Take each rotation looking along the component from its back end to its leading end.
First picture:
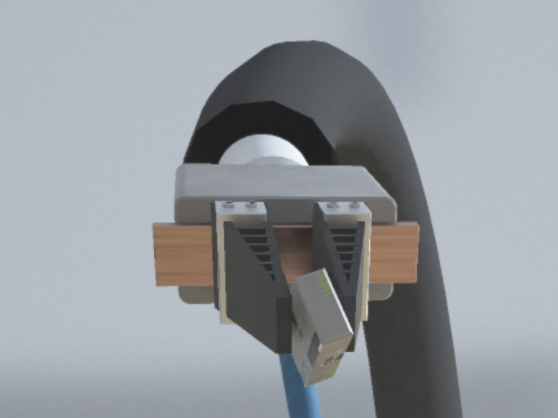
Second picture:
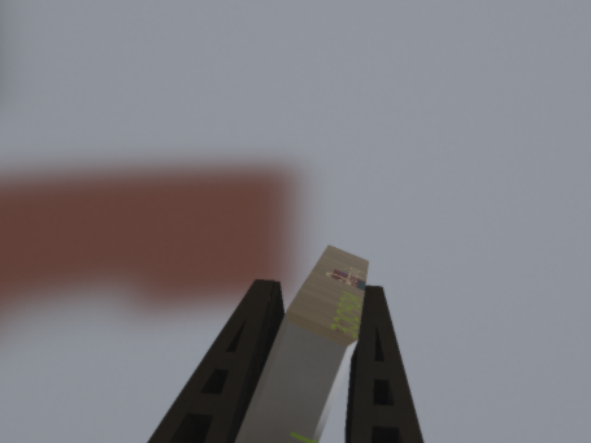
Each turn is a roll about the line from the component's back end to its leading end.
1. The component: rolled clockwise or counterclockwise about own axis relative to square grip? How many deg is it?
clockwise, 19°
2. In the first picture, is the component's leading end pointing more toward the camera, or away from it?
toward
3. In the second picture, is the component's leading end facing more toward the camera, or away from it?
away
